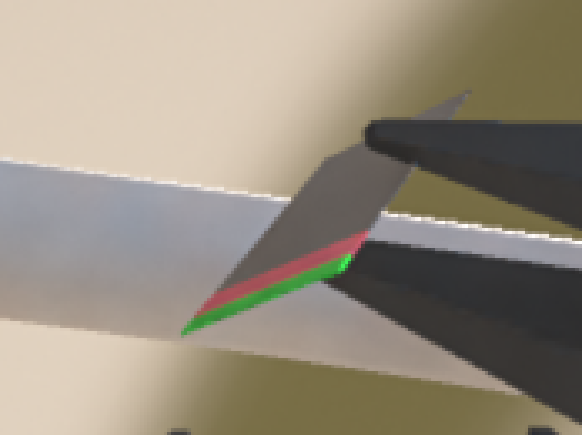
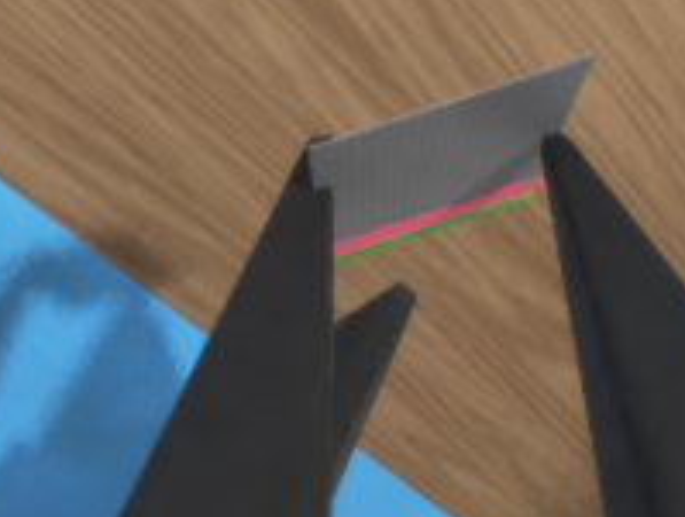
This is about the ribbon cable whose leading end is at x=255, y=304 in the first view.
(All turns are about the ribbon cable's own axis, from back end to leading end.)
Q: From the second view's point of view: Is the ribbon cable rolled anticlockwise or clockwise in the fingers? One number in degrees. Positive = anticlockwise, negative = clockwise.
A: 18

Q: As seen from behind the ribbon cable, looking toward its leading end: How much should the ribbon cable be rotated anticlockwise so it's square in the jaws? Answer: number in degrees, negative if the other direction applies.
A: -18

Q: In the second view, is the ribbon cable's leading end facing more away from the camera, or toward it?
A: away
